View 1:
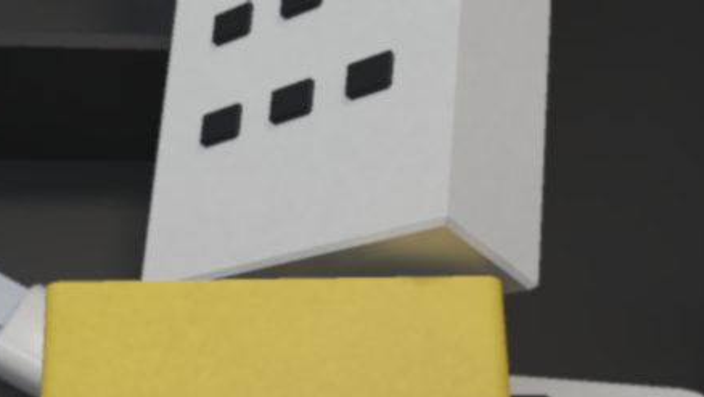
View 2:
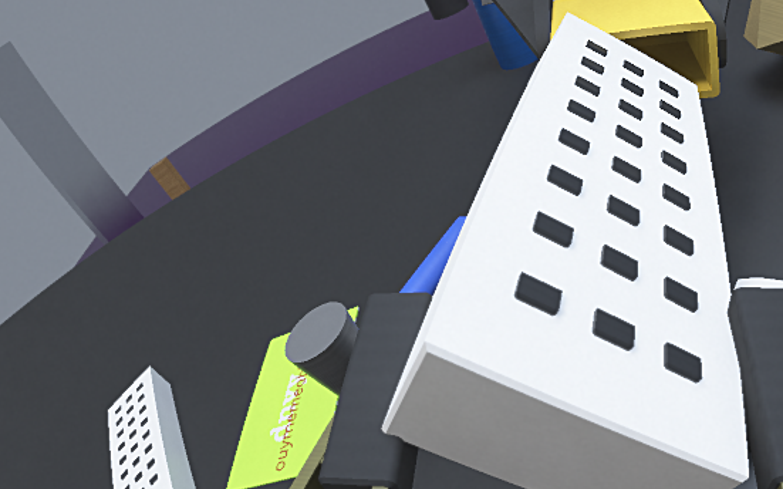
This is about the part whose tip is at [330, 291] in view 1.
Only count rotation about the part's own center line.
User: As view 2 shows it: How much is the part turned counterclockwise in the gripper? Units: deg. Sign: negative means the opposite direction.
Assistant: -30
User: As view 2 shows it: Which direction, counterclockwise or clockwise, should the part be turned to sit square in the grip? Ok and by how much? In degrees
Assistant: Counterclockwise, 30°
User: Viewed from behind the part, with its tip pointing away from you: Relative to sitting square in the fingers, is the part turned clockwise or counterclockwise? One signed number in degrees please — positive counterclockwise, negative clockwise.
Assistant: -30
